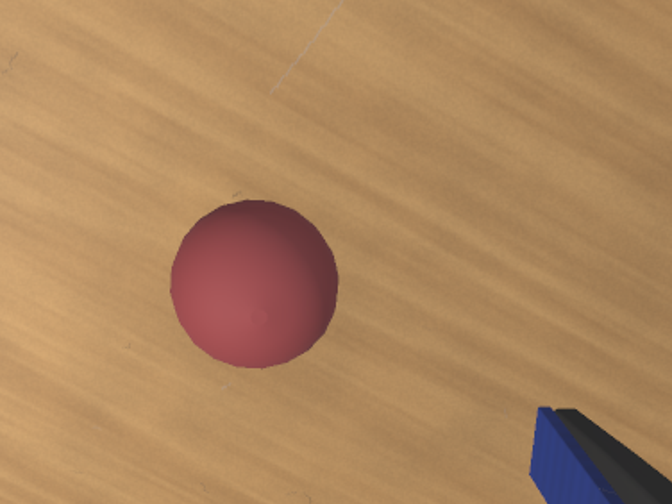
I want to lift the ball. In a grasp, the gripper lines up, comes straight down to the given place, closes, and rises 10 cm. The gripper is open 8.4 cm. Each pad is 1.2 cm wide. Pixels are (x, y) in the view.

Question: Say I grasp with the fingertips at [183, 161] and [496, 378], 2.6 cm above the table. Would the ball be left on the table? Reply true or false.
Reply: true
